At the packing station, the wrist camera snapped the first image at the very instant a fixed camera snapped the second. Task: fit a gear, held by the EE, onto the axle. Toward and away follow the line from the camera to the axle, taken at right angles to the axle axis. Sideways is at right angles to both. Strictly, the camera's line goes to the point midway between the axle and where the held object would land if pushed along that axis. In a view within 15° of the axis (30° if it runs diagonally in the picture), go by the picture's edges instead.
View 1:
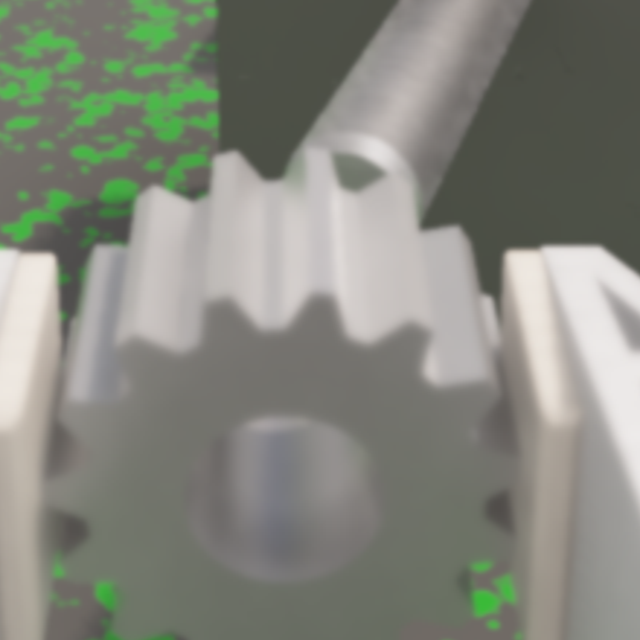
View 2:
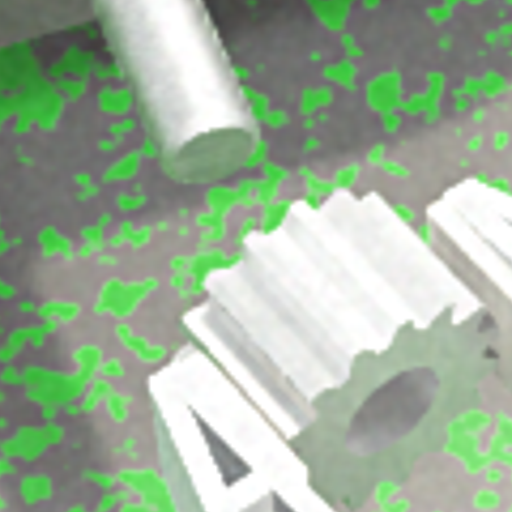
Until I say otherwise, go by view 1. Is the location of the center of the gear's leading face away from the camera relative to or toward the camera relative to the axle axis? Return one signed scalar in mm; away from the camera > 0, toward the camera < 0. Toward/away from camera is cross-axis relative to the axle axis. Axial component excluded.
-0.4

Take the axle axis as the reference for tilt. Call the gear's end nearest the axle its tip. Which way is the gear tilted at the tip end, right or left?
Left

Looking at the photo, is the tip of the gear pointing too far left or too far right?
It's pointing too far left.
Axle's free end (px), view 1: (347, 204)
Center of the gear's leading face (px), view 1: (283, 336)
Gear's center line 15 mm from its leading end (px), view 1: (284, 499)
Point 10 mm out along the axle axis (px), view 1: (305, 276)
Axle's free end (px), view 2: (213, 154)
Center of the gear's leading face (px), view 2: (285, 296)
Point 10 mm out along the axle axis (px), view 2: (250, 237)
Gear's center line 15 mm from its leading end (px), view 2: (391, 410)
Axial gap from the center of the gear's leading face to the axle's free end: 17.1 mm
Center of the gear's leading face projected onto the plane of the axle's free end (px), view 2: (221, 152)
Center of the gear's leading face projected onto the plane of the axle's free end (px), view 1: (358, 205)

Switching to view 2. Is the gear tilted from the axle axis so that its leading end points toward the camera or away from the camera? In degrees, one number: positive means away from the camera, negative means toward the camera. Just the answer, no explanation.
-4

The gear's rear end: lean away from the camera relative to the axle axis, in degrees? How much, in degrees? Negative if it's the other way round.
4
